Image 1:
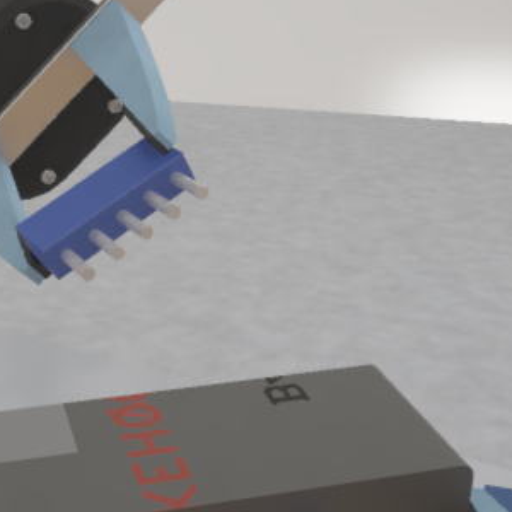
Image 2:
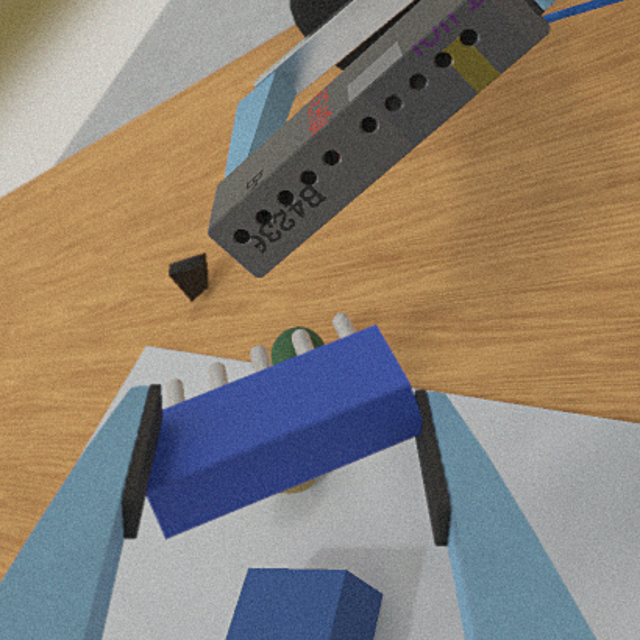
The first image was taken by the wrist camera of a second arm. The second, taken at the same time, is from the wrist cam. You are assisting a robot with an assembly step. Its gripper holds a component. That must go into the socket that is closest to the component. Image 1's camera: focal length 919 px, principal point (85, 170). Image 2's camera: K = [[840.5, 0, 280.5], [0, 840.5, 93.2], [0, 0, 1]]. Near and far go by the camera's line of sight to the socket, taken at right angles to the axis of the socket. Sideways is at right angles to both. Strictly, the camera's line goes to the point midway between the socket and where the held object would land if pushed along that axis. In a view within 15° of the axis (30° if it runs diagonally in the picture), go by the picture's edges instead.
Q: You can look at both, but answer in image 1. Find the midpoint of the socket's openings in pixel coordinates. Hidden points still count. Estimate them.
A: (244, 420)

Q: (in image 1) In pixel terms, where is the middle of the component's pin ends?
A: (147, 233)

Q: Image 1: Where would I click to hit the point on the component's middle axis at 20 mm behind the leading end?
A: (108, 206)

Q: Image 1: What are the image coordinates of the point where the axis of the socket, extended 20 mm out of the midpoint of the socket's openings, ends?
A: (204, 355)

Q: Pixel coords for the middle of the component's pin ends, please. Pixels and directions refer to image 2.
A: (258, 353)

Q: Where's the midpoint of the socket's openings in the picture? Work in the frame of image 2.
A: (286, 198)

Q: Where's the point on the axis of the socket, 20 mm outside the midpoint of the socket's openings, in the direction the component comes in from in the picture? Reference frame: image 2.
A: (284, 237)

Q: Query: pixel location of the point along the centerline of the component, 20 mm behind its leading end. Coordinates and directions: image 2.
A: (276, 418)

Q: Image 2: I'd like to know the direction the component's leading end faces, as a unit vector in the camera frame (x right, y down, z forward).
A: [-0.17, -0.21, 0.96]

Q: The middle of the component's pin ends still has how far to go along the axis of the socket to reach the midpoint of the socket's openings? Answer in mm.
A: 65.3 mm

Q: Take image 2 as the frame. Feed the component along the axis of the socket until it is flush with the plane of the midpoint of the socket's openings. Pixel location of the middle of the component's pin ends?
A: (269, 192)

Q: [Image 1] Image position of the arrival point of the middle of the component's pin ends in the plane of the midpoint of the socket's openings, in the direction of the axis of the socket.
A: (256, 396)

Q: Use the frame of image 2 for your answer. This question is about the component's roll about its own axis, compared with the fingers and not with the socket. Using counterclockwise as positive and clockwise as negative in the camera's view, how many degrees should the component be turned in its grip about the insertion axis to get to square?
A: -19°

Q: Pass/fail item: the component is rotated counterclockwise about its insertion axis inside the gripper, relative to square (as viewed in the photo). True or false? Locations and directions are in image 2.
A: True

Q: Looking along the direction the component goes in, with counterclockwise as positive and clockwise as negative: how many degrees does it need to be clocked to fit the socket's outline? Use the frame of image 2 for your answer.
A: 27°

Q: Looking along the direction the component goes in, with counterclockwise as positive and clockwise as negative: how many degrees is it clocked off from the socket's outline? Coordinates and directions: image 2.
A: -27°

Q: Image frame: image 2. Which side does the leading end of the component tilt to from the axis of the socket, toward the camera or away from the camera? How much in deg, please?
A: 8° away

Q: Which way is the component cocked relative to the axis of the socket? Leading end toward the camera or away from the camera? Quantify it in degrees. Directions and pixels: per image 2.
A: 8° away

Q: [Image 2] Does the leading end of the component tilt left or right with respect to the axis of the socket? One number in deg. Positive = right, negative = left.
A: -10

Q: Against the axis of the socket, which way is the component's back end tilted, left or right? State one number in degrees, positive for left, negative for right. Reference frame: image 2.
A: -10

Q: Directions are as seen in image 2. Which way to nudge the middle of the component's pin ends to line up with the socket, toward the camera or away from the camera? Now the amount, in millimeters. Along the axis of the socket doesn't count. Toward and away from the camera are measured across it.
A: 1.6 mm away

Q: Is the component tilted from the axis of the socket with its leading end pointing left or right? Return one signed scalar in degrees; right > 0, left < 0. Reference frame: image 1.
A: +12
